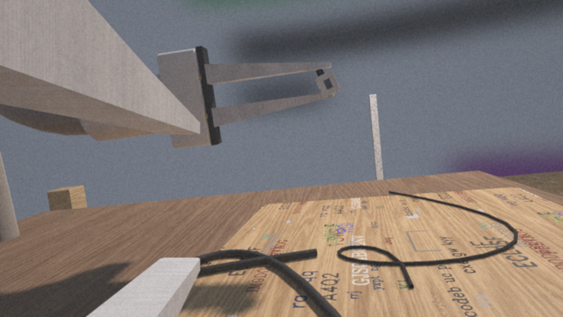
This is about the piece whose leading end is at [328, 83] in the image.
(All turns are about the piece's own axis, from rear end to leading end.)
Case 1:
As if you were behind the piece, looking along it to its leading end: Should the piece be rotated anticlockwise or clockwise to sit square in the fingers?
Anticlockwise

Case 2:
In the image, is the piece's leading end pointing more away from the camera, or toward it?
Toward

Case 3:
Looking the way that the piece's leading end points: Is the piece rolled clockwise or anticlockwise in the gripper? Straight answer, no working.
Clockwise
